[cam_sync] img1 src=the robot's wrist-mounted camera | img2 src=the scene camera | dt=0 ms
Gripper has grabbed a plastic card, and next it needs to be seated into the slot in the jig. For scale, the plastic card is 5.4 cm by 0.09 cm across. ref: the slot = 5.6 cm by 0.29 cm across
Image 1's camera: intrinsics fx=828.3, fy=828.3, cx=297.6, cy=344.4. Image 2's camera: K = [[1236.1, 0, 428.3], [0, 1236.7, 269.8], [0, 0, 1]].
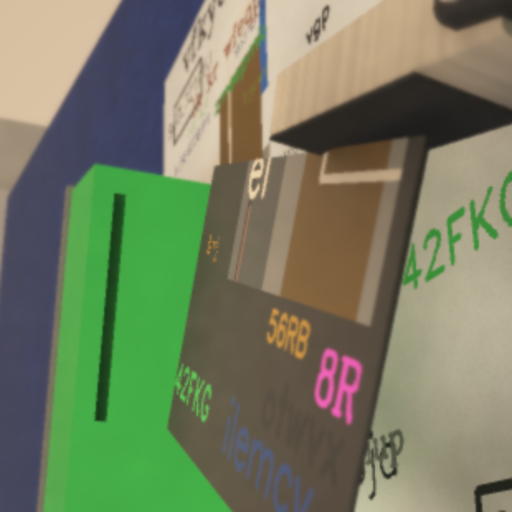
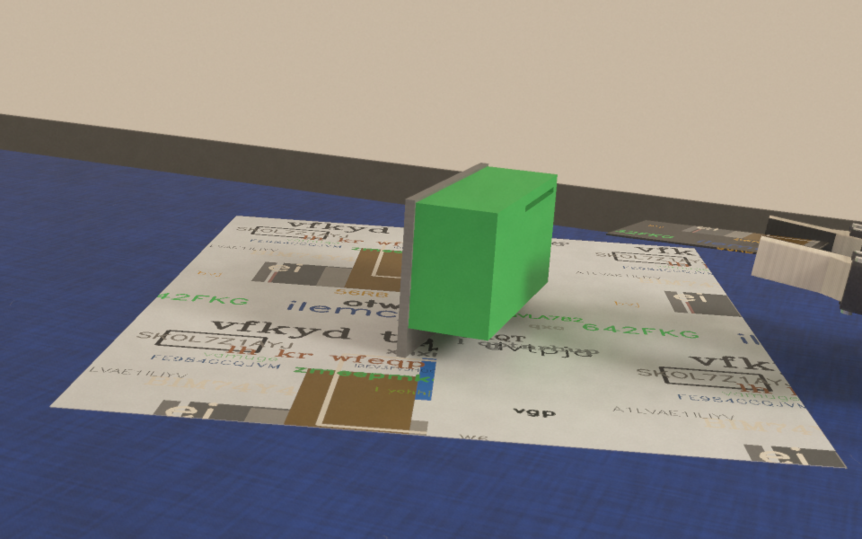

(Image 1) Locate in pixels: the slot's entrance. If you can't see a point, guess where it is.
[110, 307]
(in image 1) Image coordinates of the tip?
[192, 299]
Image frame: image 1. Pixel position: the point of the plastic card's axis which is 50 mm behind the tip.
[270, 337]
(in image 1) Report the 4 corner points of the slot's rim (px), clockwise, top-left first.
[114, 192], [126, 194], [106, 421], [94, 421]
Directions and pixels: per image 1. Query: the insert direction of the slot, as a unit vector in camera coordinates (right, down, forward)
[-0.40, 0.01, 0.91]
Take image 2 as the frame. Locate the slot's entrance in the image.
[540, 199]
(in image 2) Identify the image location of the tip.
[626, 227]
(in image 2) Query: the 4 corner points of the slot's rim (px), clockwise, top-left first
[525, 206], [553, 186], [553, 192], [525, 212]
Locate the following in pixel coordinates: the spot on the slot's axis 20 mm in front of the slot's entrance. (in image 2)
[581, 204]
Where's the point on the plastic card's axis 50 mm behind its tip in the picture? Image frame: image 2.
[733, 240]
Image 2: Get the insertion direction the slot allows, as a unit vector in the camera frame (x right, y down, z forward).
[-0.95, -0.14, 0.29]
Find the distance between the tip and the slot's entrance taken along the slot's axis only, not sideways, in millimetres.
42 mm
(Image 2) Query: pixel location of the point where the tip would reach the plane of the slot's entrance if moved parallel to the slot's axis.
[538, 216]
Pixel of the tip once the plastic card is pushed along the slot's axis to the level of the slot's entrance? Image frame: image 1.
[144, 309]
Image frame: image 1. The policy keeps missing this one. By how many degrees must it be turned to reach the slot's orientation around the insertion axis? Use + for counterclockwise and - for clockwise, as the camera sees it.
3°
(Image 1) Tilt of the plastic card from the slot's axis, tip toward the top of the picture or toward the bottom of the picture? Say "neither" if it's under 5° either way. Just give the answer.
Up
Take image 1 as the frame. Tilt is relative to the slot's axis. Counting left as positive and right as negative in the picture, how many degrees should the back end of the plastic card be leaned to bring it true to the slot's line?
-3°
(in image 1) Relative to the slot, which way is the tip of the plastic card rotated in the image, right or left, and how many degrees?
Right, 3 degrees
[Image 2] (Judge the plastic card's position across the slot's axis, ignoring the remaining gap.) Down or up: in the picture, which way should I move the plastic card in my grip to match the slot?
up
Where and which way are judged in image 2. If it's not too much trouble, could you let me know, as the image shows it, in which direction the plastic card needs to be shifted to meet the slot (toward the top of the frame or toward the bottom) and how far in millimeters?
Toward the top of the frame, 8 mm
